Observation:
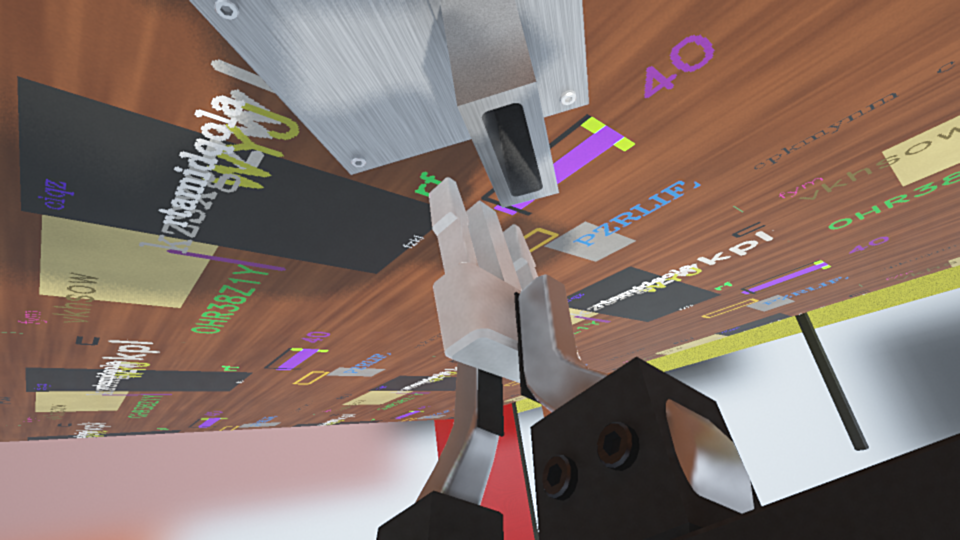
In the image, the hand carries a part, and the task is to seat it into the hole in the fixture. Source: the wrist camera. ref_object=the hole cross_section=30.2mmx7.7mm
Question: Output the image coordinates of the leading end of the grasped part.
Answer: (477, 212)
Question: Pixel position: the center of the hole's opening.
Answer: (516, 156)
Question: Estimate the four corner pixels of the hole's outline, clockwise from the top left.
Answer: (479, 113), (521, 100), (544, 189), (512, 197)
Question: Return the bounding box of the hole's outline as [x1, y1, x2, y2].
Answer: [479, 100, 544, 197]
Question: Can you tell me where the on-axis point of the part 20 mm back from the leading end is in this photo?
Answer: (496, 277)
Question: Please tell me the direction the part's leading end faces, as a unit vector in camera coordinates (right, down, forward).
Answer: [-0.21, -0.75, 0.63]
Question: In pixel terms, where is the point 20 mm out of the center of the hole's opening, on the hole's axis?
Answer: (534, 240)
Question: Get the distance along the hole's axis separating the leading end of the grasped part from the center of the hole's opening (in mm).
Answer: 3
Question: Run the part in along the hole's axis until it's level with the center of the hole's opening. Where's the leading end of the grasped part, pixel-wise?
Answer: (475, 202)
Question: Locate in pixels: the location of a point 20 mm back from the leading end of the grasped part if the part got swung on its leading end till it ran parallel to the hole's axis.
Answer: (490, 291)
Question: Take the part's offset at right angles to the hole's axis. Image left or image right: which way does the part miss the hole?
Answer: Image left
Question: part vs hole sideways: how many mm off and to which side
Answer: 11 mm, left
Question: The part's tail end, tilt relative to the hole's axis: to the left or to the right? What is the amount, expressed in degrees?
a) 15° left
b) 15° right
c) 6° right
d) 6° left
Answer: c
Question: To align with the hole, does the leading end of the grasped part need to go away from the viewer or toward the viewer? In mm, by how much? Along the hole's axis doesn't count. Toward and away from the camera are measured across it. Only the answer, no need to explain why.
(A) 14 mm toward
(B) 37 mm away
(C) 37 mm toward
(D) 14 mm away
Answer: A
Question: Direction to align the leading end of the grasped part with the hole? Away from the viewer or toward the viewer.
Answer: Toward
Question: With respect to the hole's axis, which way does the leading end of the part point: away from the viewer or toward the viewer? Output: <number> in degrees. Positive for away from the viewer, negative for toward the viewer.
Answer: 15
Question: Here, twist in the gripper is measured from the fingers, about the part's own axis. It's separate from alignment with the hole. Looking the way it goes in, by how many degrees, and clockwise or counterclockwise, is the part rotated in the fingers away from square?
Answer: It's rotated 11° clockwise away from square.
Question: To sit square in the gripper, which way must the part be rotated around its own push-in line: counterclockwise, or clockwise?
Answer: It must be rotated counterclockwise, by 11 degrees.
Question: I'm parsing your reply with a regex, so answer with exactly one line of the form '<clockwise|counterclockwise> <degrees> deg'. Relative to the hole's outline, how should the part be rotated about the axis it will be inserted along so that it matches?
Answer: clockwise 25 deg
